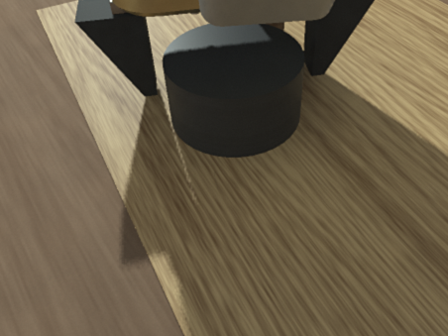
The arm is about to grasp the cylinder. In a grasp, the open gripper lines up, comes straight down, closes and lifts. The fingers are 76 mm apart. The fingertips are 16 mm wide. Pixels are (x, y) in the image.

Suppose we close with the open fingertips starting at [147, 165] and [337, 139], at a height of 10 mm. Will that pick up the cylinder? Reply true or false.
false
